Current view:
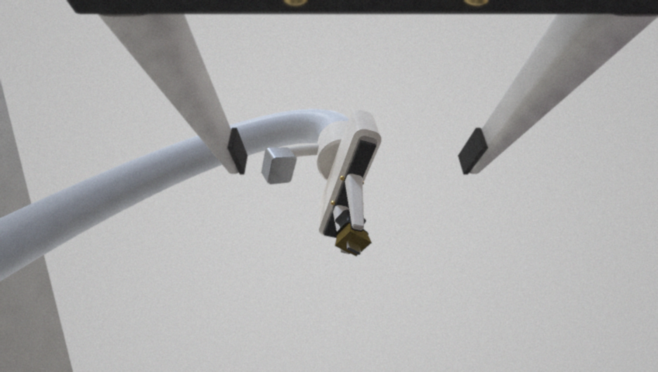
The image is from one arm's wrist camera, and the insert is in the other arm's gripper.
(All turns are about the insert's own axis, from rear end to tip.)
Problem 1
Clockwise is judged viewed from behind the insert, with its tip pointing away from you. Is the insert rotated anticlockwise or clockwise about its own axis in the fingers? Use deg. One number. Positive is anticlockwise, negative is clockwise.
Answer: 20
